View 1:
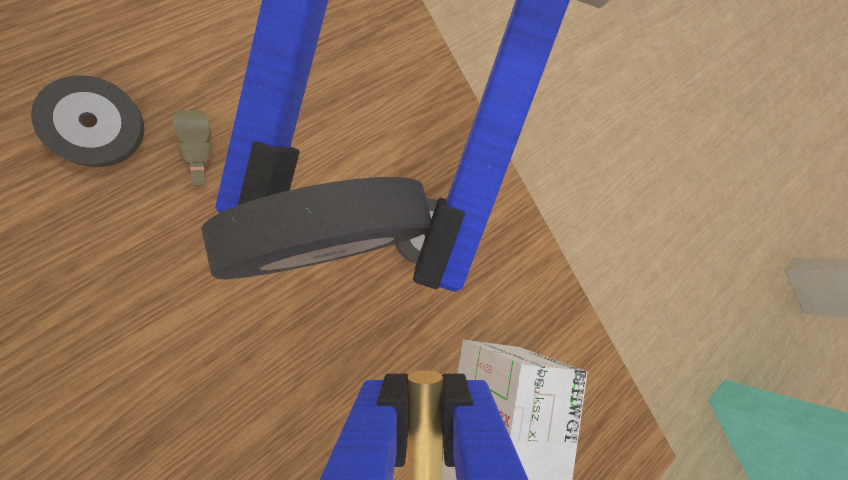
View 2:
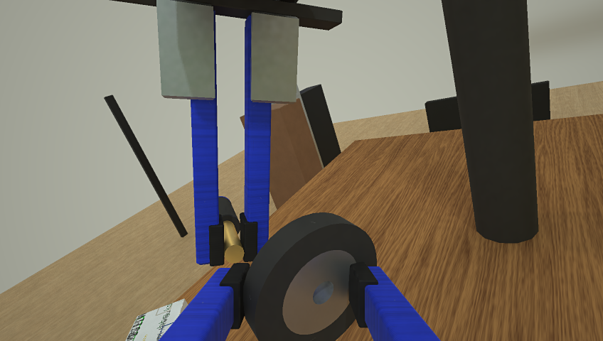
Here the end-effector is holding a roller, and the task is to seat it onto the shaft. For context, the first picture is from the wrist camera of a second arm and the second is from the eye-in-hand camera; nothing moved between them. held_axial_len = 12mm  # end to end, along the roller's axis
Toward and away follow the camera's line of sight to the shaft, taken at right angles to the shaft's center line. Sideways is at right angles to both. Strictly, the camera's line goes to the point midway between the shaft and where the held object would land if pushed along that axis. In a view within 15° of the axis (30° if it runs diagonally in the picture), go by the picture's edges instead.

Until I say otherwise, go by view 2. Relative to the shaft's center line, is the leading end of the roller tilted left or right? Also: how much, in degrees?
9.1° left
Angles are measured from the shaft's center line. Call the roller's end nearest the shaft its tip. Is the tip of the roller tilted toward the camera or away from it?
toward
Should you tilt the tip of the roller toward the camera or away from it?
away
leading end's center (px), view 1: (329, 254)
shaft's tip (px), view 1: (425, 376)
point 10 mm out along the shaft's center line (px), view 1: (425, 341)
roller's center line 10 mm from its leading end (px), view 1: (321, 218)
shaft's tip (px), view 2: (234, 254)
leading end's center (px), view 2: (306, 276)
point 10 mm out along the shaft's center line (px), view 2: (236, 262)
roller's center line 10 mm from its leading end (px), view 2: (320, 289)
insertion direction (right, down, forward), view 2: [-0.33, -0.13, 0.93]
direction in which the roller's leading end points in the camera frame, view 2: [-0.54, -0.26, 0.80]
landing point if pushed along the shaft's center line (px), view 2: (284, 246)
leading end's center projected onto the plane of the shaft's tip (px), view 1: (332, 378)
